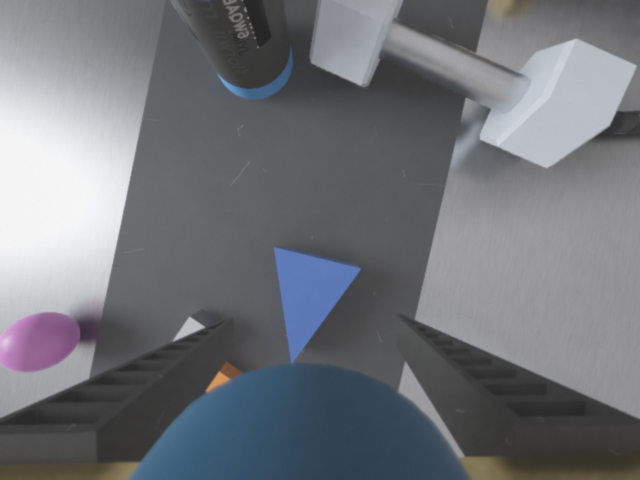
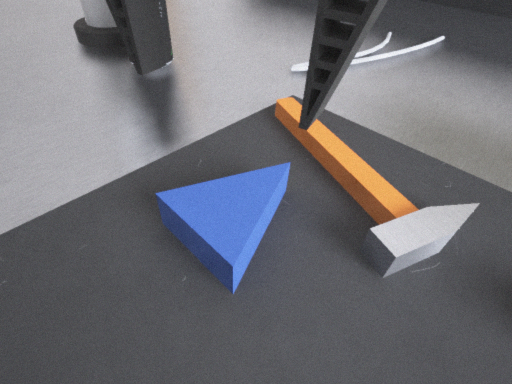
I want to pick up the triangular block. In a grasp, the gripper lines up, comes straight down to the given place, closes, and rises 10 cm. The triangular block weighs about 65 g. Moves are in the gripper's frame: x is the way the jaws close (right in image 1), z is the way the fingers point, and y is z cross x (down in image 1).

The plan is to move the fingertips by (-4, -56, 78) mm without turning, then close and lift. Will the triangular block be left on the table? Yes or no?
Yes

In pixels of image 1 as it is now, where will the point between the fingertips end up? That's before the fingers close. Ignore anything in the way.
(310, 224)

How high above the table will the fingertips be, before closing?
10 mm
